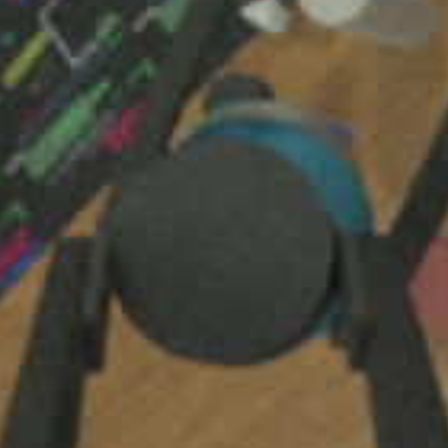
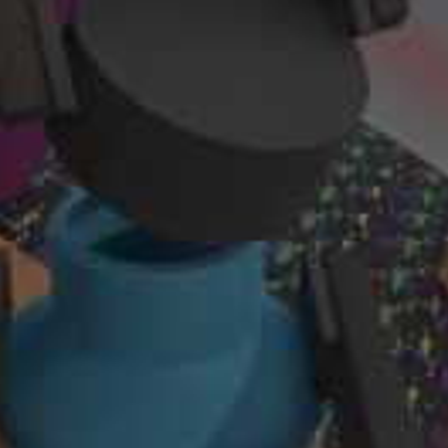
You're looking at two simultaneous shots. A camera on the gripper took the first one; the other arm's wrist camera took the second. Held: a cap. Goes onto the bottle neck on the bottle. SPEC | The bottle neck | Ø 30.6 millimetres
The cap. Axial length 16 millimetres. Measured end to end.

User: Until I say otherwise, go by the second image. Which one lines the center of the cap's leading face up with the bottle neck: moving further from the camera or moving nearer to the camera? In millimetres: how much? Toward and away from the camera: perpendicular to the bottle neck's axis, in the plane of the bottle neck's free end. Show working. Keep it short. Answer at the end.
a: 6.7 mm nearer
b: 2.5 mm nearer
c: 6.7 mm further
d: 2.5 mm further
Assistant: The second image: leading end at [183, 133], bottle neck at [156, 219]
The first image: leading end at [236, 262], bottle neck at [244, 276]
Let g be the gap along the axis, d the offset away from the second image's camera, and s the offset to the right in the second image
s ≈ 3.6 mm
In the second image it looks 11.0 mm out along the axis: 0.88 g + 0.47 d - 0.01 s = 11.0
In the first image it looks -2.0 mm out along the axis: 0.31 g + 0.93 d - 0.21 s = -2.0
Solving: g = 16.1 mm, d = -6.7 mm
=> c
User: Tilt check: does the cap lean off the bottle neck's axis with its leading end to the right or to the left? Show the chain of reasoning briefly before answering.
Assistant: Leading end at [183, 133]
10 mm back along its center line: [208, 76]
If it were straight, that would be at [185, 59]
The difference has a component of 23.1 px to the right
At about 8.17 px/mm, that's 23.1 / 8.17 = 2.8 mm
Its rear end leans asin(2.8 / 10) = 16° that way, so its leading end points to the left
=> Left
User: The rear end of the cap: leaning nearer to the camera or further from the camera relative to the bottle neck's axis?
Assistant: Nearer
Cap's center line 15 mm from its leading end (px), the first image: [219, 249]
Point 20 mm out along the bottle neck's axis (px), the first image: [236, 311]
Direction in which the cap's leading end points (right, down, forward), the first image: [0.20, 0.13, 0.97]
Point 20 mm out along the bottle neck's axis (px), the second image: [156, 85]
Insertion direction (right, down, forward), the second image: [0.00, 0.86, 0.52]
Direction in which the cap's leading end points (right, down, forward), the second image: [-0.28, 0.60, 0.75]
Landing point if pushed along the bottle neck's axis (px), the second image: [182, 242]
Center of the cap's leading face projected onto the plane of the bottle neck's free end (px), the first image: [243, 238]
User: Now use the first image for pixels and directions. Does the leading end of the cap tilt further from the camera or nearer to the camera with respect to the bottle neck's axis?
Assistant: Further
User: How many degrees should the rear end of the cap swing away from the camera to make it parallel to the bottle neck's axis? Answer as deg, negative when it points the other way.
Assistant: 23
